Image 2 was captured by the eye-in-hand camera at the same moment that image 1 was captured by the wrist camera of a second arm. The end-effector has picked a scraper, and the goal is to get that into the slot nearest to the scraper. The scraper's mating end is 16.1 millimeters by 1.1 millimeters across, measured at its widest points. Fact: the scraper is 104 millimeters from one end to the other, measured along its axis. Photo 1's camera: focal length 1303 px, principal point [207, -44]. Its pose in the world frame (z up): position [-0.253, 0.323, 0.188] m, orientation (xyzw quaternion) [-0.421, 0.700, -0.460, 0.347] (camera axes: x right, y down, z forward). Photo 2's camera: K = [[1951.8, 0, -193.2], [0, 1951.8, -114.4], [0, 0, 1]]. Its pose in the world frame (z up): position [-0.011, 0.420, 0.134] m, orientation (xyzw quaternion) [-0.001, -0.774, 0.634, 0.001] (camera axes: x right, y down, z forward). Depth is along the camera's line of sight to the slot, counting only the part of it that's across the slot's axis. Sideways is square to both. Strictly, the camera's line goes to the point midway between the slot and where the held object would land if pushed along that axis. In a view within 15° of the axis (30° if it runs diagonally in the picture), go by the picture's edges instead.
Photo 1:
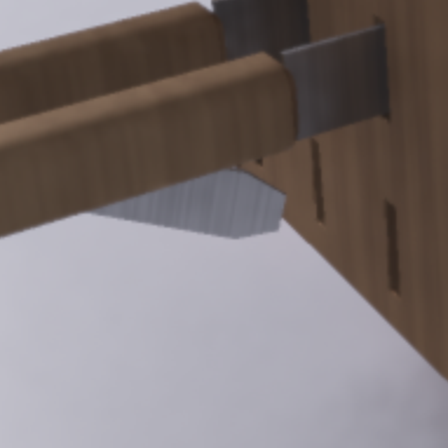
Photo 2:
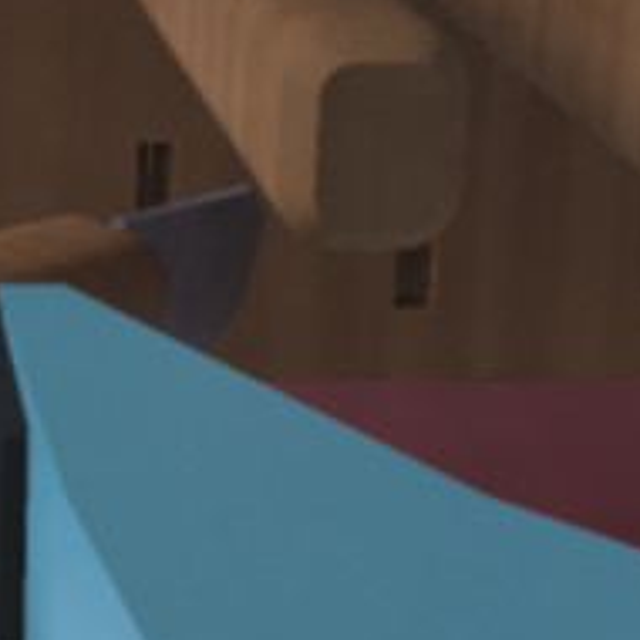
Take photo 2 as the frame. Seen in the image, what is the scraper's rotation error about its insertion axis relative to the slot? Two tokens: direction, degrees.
clockwise 11.8
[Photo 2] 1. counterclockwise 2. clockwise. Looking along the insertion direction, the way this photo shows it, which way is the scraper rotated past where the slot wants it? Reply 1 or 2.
2
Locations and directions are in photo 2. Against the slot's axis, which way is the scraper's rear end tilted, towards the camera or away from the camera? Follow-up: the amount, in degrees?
Towards, 27.2 deg
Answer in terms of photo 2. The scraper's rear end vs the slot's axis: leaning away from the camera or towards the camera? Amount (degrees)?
Towards, 27.2 deg
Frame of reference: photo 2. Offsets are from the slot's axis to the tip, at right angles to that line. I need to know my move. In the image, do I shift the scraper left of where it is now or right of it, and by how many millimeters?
Left of it, 7.4 mm
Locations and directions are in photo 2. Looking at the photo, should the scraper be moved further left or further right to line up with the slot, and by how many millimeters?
Further left, 7.4 mm
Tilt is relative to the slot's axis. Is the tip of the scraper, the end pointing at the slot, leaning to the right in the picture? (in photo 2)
Yes
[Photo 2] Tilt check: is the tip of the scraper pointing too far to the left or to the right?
right
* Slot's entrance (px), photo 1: [317, 182]
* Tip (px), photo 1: [282, 212]
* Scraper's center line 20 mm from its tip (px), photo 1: [178, 194]
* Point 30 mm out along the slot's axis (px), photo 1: [177, 227]
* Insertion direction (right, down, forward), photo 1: [0.91, -0.22, 0.35]
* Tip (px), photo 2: [251, 258]
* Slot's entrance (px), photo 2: [154, 226]
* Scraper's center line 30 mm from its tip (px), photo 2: [155, 293]
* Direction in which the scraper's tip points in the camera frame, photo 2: [0.48, 0.06, 0.87]
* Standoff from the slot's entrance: 11.6 mm
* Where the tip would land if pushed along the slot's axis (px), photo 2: [227, 216]
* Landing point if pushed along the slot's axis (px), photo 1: [336, 195]
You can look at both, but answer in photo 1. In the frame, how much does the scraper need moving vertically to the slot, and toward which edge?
3.4 mm, toward the top edge
